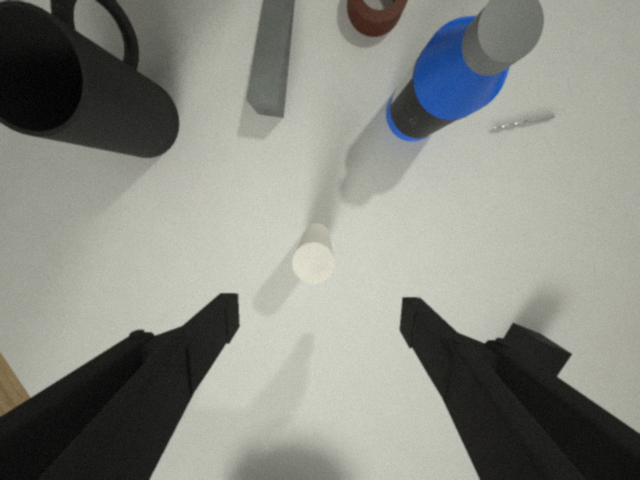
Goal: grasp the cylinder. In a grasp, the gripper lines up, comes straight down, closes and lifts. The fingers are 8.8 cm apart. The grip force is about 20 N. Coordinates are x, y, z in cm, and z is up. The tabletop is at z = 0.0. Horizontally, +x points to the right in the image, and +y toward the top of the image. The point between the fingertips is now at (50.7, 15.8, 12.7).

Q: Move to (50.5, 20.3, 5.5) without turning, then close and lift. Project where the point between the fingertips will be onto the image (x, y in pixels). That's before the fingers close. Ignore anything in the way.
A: (318, 217)

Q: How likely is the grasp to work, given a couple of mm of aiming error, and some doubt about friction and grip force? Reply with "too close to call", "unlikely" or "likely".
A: unlikely

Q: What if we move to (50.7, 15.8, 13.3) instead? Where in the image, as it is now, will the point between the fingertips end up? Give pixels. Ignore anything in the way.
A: (319, 318)

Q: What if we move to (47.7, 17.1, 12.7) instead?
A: (264, 289)
